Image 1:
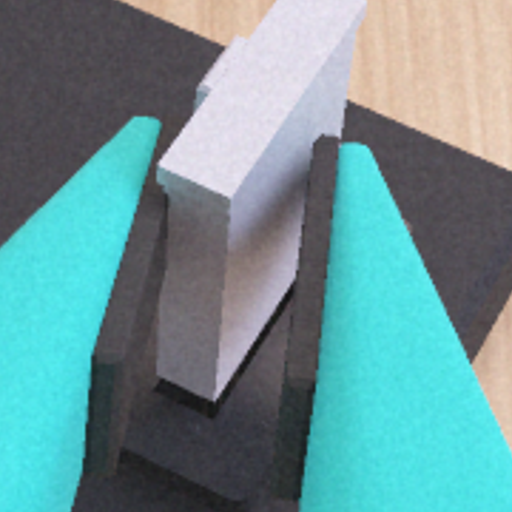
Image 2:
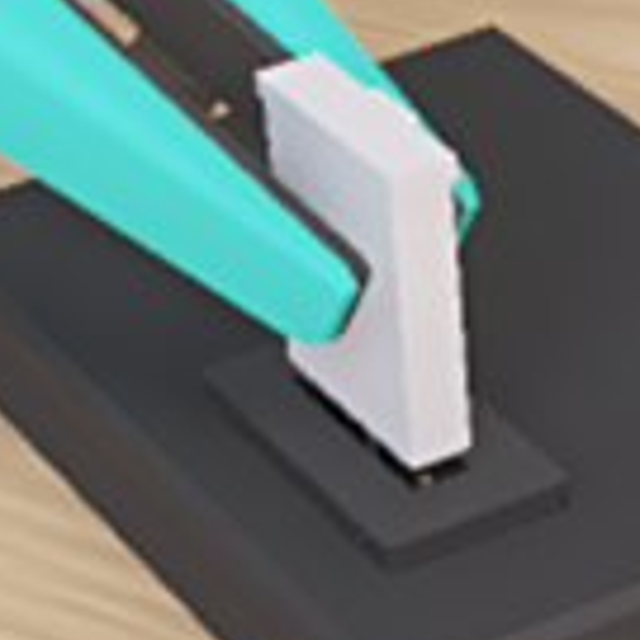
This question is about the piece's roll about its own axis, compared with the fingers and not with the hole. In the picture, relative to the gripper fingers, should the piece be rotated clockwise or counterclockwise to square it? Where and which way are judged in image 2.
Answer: It should be rotated counterclockwise.
